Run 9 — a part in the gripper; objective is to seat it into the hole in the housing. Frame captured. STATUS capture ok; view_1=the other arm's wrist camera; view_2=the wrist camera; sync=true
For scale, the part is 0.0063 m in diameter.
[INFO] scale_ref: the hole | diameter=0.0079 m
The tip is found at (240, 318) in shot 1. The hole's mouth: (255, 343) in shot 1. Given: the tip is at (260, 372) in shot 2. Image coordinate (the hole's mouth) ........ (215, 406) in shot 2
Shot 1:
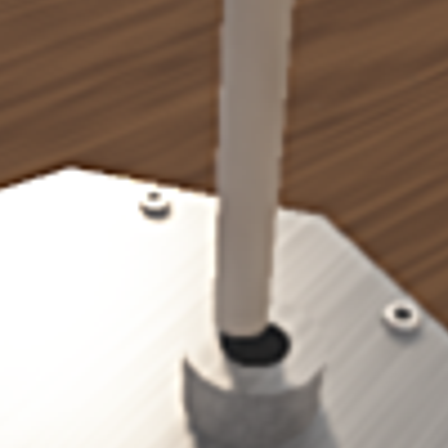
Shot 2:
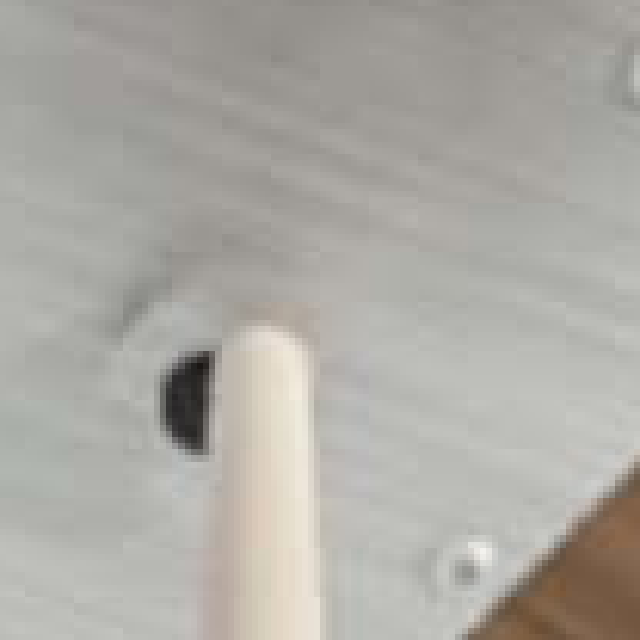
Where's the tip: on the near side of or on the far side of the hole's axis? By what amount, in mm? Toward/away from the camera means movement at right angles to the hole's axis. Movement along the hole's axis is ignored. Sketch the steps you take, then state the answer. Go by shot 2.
Shot 2: tip at (260, 372), hole at (215, 406)
Shot 1: tip at (240, 318), hole at (255, 343)
Let g be the gap along the axis, d the offset away from shot 2's camera, and s the offset to the right in shot 2
s ≈ 2.6 mm
In shot 2 it looks -2.9 mm out along the axis: 0.29 g + 0.96 d - 0.03 s = -2.9
In shot 1 it looks 2.6 mm out along the axis: 0.73 g - 0.25 d + 0.63 s = 2.6
Solving: g = 0.3 mm, d = -3.0 mm
So: Near side, 3.0 mm
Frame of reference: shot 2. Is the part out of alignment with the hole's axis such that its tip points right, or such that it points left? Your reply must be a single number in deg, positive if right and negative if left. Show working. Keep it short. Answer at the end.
Tip at (260, 372)
30 mm back along its center line: (258, 507)
If it were straight, that would be at (237, 520)
The difference has a component of 17.9 px right
At about 17.6 px/mm, that's 17.9 / 17.6 = 1.0 mm
Its rear end leans asin(1.0 / 30) = 2° that way, so its tip points left
So: -2
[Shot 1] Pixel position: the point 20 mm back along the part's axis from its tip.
(249, 163)
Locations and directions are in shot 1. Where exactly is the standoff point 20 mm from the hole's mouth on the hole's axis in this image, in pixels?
(268, 193)
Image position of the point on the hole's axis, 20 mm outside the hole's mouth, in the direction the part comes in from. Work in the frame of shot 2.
(196, 501)
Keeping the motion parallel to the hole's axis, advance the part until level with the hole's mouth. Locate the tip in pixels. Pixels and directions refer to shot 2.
(260, 371)
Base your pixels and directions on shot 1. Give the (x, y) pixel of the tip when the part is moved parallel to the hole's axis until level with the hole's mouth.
(240, 320)
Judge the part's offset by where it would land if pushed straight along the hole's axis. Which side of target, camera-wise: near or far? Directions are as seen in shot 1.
Far.
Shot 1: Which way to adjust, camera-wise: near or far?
Near.
